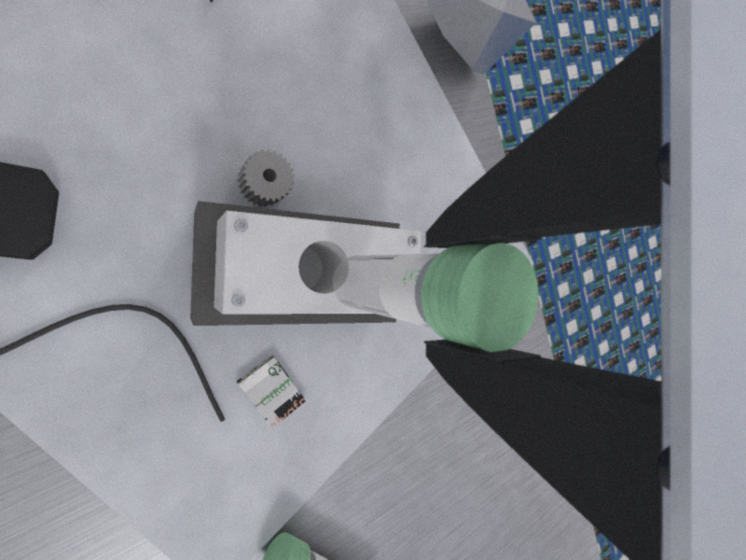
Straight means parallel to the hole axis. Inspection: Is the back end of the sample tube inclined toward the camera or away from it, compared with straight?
The back end is inclined 2° away from the camera.

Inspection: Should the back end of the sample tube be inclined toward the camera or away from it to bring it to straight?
The back end should be inclined 2° toward the camera.

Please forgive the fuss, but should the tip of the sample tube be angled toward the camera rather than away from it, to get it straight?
No

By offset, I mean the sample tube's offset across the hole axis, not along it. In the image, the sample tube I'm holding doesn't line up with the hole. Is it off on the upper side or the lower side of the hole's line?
lower

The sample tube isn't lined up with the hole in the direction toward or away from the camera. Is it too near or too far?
Too far

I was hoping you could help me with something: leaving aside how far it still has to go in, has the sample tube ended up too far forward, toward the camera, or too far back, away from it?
back

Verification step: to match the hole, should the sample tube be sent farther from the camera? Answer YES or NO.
NO

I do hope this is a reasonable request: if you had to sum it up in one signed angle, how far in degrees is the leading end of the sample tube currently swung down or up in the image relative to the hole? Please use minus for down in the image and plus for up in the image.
+2°

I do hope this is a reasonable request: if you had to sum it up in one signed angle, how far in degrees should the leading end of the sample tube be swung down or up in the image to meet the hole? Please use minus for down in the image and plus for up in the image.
-2°
